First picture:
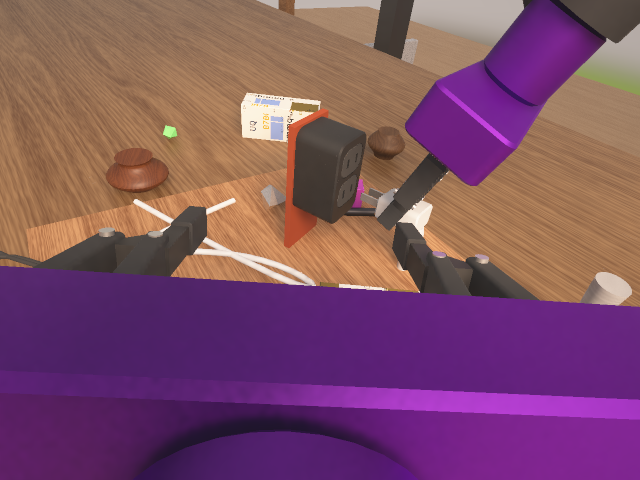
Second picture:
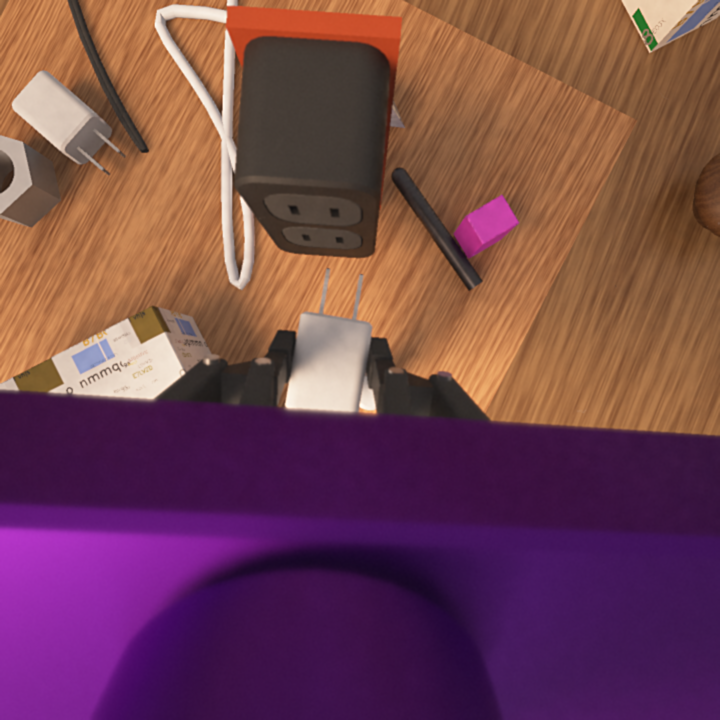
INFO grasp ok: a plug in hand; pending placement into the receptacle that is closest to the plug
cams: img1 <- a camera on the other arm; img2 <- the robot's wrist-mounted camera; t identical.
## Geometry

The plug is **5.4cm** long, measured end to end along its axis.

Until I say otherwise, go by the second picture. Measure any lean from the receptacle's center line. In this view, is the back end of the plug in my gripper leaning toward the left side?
Yes
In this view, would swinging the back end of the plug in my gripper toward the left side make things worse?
Yes
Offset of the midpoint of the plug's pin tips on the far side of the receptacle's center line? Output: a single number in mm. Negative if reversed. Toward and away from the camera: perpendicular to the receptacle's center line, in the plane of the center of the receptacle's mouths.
0.6
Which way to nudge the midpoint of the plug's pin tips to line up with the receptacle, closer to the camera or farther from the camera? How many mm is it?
0.6 mm closer
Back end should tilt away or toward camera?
away
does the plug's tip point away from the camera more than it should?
yes
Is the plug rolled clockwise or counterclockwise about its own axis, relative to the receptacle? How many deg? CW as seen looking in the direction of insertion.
4° clockwise
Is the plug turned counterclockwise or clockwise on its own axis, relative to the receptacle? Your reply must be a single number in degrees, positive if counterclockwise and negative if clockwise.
-4
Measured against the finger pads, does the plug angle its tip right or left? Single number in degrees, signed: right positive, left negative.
5
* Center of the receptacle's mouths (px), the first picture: (347, 191)
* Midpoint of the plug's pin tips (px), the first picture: (365, 193)
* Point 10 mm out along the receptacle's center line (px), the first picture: (357, 195)
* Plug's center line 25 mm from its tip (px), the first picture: (390, 205)
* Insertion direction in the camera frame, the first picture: [-0.83, -0.42, 0.36]
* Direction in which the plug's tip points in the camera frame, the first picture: [-0.79, -0.43, 0.44]
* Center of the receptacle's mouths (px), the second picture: (323, 239)
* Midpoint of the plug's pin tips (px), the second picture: (344, 273)
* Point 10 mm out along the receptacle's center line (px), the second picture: (321, 265)
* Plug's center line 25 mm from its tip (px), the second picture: (334, 336)
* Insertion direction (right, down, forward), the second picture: [0.07, -1.00, 0.01]
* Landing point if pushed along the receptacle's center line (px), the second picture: (347, 241)
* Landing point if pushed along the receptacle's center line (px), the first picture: (352, 187)
